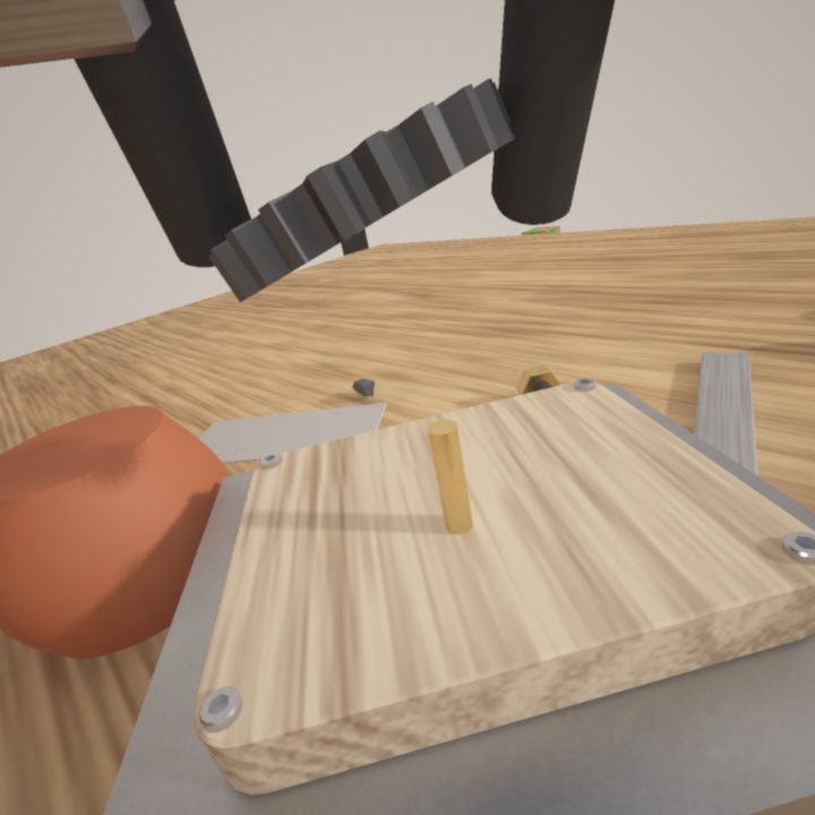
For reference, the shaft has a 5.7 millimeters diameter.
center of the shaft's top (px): (442, 426)
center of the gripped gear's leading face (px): (372, 223)
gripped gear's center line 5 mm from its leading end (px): (356, 193)
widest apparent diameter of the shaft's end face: 31 px
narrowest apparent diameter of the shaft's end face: 15 px
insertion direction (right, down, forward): [0.18, 0.88, 0.43]
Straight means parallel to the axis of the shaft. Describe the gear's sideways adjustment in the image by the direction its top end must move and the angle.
Right, 18°
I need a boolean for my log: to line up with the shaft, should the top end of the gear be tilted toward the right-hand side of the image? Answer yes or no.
yes
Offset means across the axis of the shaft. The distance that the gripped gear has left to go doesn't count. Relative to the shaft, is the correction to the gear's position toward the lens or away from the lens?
Toward the lens
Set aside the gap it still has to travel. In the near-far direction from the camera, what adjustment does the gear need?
Move it nearer the camera.
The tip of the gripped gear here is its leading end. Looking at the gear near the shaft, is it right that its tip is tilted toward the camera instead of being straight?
Yes
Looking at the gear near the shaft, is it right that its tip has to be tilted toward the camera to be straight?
No
